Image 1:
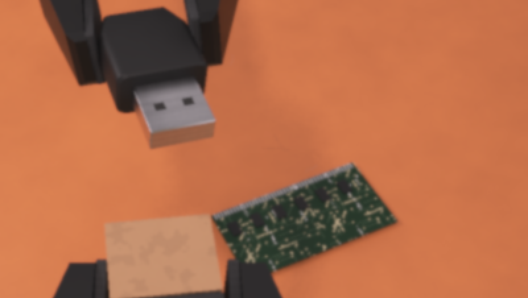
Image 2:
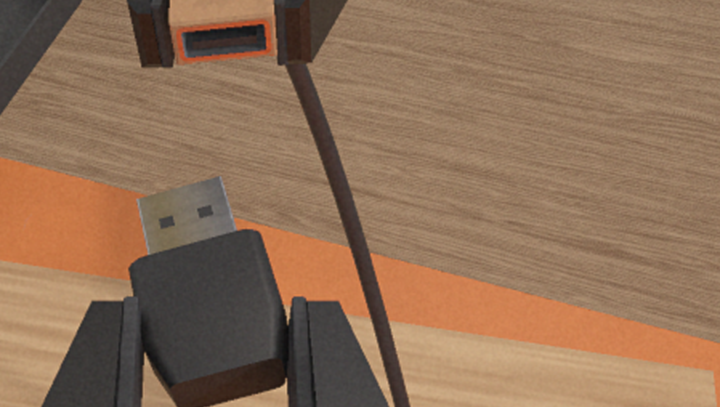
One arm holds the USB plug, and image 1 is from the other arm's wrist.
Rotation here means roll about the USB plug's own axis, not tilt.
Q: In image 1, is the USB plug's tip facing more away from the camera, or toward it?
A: Toward
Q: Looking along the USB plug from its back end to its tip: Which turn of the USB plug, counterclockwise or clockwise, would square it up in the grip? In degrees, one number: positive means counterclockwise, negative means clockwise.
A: -10
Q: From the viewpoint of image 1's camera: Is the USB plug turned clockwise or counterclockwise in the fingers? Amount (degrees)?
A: Clockwise, 10 degrees
